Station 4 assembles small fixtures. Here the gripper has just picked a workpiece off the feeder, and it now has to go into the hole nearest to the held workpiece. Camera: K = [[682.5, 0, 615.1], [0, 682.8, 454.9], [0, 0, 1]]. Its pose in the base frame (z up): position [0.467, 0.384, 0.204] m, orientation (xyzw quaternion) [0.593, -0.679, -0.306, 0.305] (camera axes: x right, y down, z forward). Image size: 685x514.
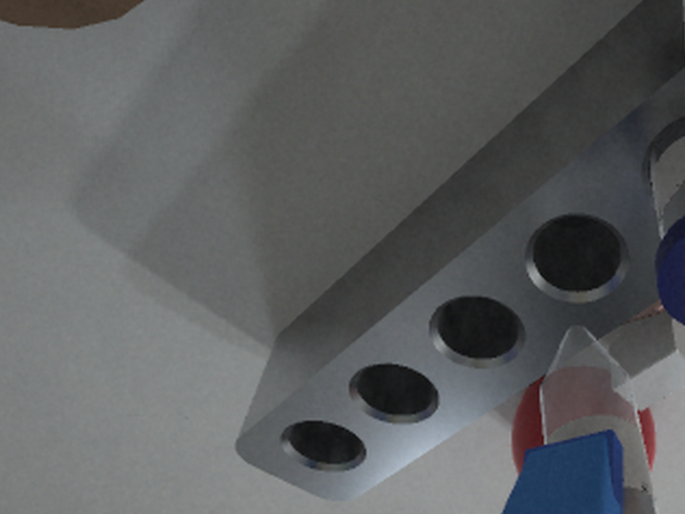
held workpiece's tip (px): (577, 333)
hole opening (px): (577, 260)
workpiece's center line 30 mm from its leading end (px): (590, 423)
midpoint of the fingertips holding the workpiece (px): (603, 496)
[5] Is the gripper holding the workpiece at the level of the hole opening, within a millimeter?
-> no
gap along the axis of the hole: 16.2 mm
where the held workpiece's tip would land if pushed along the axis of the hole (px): (576, 294)
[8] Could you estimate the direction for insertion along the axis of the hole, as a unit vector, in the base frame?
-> [0.00, 0.00, -1.00]
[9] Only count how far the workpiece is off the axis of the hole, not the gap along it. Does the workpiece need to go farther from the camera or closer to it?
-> Closer to the camera, by 10.7 mm.
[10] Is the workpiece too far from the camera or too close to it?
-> Too far from the camera, by 10.7 mm.
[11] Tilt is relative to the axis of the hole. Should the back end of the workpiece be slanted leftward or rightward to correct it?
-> It should be slanted leftward.
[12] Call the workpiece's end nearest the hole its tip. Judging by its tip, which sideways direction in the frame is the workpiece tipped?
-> Left
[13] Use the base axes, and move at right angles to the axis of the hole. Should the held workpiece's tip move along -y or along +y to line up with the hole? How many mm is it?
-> -y, 2.0 mm
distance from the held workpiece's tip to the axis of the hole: 10.7 mm
